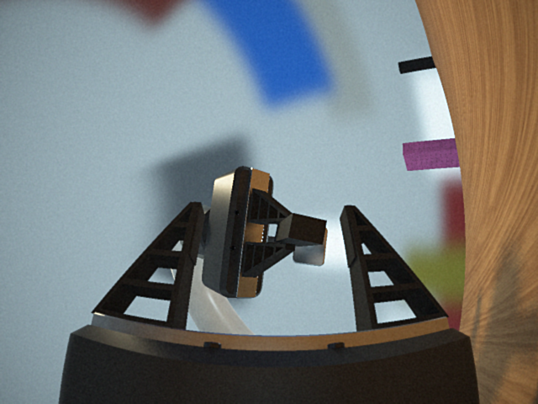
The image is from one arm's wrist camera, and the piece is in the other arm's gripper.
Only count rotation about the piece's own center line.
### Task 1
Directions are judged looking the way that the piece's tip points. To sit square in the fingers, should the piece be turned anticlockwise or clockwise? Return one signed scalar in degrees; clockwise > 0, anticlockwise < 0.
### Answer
+5
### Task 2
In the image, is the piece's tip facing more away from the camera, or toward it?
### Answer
Toward
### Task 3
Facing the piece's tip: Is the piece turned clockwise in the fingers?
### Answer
Yes
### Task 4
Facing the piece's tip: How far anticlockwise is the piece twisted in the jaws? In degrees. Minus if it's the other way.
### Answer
-5
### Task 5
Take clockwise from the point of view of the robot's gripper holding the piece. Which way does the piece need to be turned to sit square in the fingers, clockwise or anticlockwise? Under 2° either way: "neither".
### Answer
Clockwise
